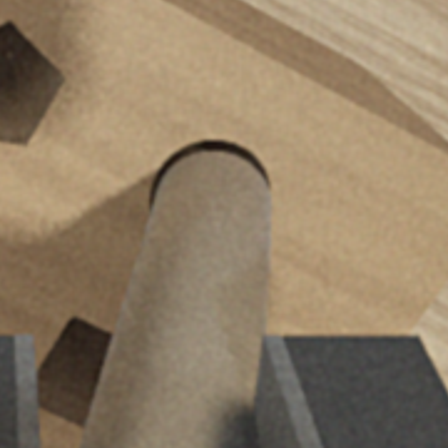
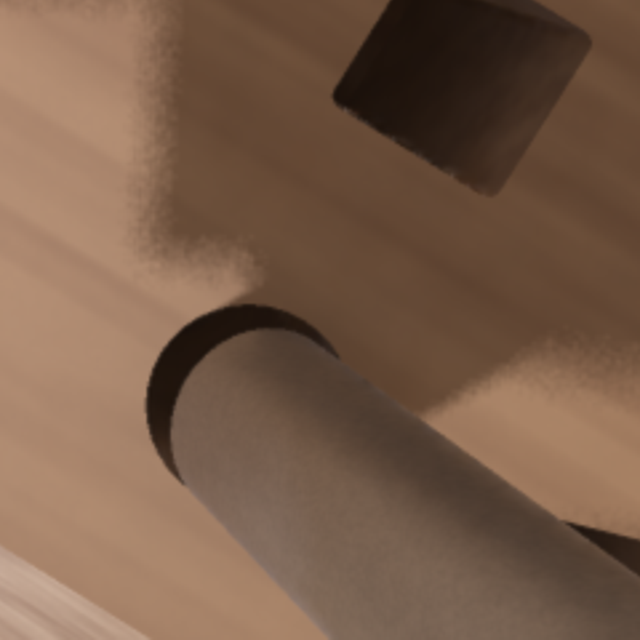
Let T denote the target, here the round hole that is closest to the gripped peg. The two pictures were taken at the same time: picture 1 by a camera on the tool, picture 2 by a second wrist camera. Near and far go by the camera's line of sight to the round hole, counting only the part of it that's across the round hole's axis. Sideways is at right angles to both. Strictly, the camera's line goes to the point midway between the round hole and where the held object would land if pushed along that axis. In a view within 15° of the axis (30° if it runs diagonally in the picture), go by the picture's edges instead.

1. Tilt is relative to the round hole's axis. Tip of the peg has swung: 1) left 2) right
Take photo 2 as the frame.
1
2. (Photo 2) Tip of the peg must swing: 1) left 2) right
2
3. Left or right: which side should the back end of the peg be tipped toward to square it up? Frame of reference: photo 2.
Left
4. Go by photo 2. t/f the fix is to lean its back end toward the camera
true
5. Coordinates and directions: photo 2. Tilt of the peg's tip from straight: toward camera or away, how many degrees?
Toward, 10°
